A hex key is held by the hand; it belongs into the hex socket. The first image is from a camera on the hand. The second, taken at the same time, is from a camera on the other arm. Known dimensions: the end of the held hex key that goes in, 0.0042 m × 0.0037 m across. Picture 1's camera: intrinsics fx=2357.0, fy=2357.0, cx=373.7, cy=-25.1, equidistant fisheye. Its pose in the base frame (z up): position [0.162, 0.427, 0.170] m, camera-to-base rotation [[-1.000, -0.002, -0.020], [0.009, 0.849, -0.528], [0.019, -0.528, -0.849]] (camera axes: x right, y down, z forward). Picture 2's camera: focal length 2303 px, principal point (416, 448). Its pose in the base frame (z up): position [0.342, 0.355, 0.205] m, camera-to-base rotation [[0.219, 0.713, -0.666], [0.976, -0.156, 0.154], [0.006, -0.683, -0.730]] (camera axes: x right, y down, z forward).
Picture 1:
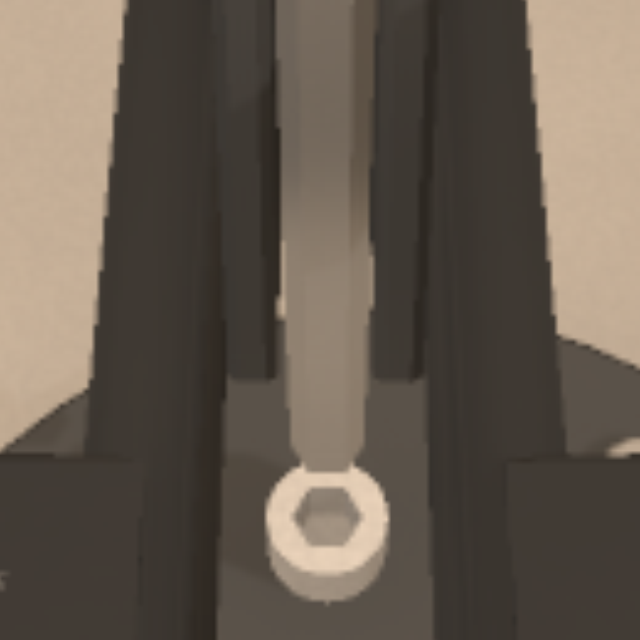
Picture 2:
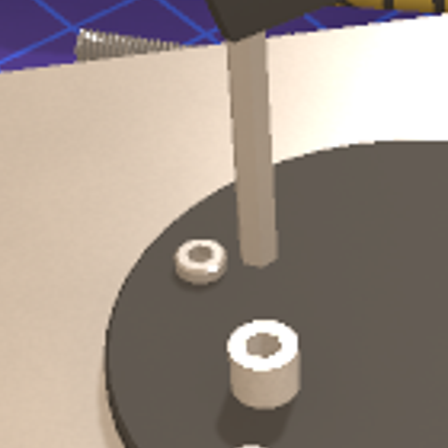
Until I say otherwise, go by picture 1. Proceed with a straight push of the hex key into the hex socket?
Yes. It's lined up and straight, so guide it straight in.
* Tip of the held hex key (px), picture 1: (327, 445)
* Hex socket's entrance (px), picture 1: (327, 516)
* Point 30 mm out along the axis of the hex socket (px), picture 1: (327, 330)
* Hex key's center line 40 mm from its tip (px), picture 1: (325, 118)
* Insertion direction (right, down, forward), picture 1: [-0.02, 0.53, 0.85]
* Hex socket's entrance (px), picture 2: (263, 345)
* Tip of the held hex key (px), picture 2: (258, 255)
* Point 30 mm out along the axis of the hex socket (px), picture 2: (250, 131)
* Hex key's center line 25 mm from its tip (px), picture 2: (247, 66)
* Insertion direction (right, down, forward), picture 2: [-0.01, 0.68, 0.73]
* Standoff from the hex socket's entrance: 13.1 mm
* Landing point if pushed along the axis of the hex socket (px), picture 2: (263, 344)
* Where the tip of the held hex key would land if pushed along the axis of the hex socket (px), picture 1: (327, 518)
